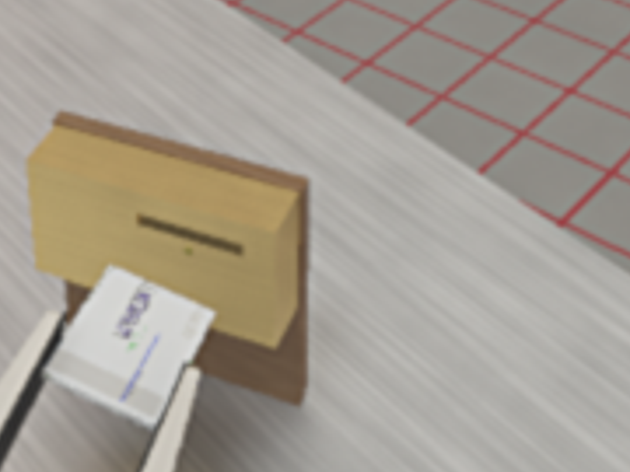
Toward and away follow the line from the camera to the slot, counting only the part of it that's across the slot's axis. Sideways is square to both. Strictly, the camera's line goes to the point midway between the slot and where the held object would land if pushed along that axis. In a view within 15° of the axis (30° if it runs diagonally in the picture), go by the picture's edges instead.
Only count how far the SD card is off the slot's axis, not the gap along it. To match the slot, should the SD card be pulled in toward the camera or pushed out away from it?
Pulled in
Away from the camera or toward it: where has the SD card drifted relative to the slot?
Away from it
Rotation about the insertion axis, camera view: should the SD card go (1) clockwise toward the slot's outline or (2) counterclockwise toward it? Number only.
2
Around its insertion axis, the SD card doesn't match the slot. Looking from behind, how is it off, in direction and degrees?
Clockwise by 12°
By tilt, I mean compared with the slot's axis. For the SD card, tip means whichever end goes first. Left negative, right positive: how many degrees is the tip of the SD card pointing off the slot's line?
-2°
